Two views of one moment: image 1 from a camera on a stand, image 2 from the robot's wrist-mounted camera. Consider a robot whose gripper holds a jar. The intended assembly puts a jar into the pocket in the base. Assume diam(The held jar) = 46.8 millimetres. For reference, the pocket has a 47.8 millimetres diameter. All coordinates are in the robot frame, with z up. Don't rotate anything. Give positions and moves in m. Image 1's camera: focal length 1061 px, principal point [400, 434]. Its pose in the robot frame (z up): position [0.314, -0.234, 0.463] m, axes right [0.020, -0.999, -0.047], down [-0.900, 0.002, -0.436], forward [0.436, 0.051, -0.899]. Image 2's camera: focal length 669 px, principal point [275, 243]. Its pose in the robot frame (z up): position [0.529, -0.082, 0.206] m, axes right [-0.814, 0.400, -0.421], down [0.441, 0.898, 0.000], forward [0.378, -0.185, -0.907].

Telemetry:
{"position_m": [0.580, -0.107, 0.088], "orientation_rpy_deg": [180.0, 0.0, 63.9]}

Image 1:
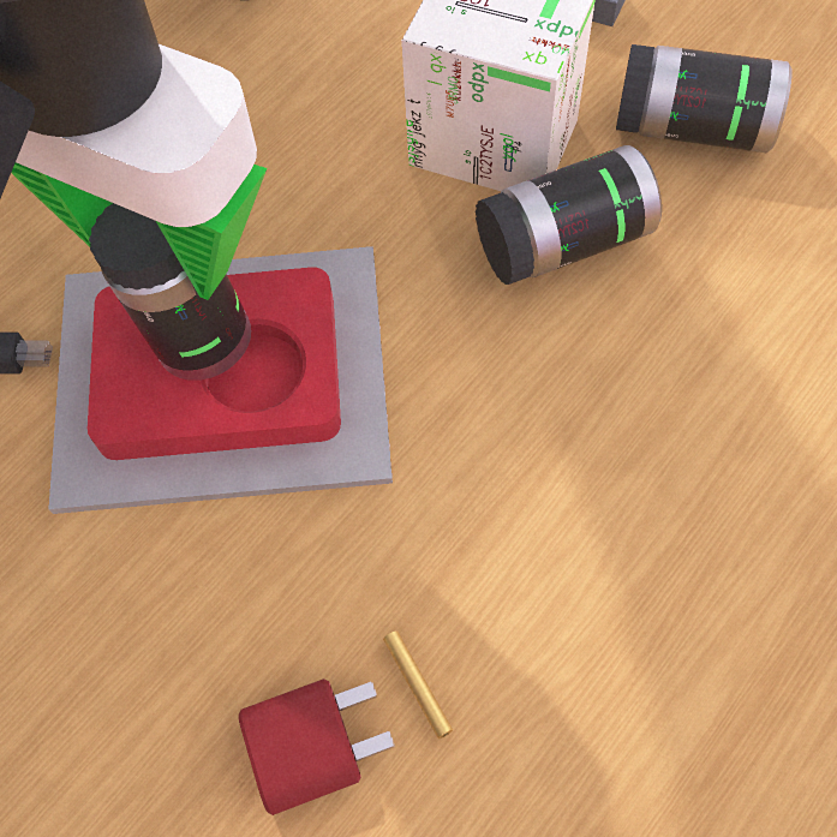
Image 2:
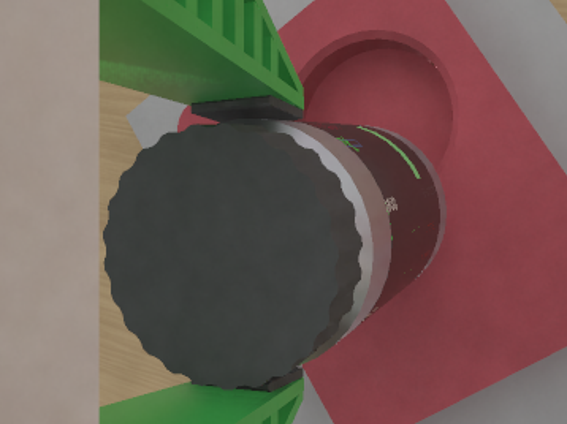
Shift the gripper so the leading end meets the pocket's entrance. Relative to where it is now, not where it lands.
[-0.011, -0.023, -0.004]
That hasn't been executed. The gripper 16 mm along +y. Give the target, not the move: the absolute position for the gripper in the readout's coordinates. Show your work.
Now at [0.580, -0.107, 0.088]
Move by [0.000, 0.016, 0.000]
x: 0.580 + 0.000 = 0.580
y: -0.107 + 0.016 = -0.091
z: 0.088 + 0.000 = 0.088
=> [0.580, -0.091, 0.088]
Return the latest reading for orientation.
[180.0, 0.0, 63.9]
